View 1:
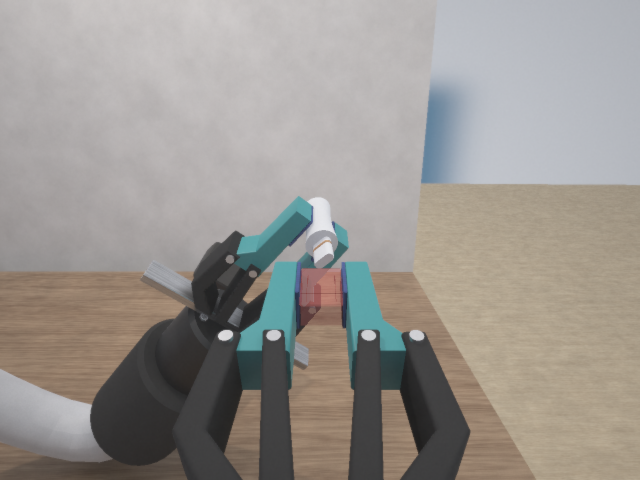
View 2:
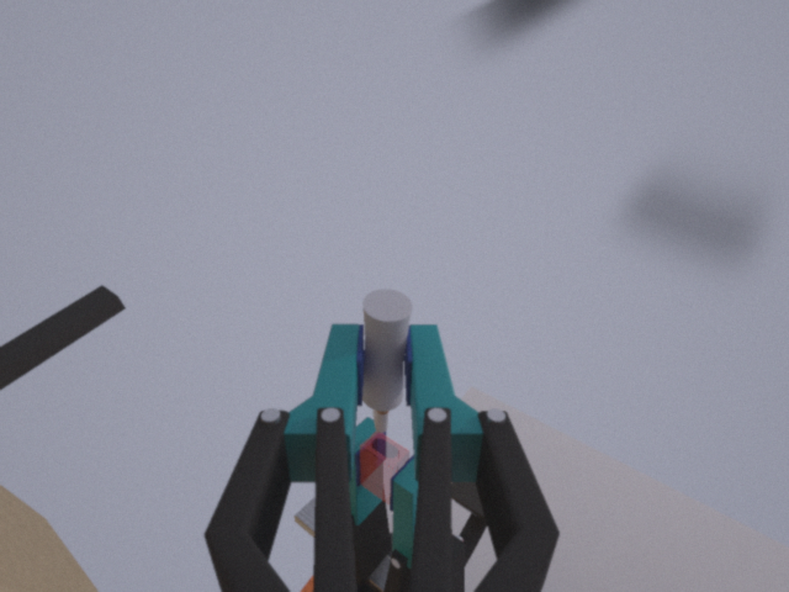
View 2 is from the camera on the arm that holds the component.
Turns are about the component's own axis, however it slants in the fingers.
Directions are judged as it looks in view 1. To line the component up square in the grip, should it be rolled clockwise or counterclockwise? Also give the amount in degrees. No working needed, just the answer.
9.9° counterclockwise
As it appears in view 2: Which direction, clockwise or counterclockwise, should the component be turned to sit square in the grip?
Clockwise
